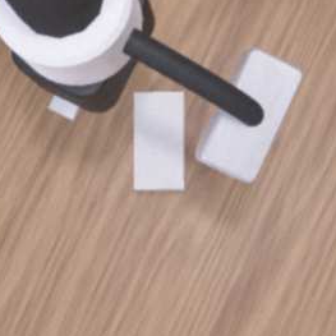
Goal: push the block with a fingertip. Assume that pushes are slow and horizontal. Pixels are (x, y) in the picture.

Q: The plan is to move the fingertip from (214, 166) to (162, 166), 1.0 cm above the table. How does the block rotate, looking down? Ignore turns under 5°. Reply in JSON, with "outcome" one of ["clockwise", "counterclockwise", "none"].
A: {"outcome": "clockwise"}
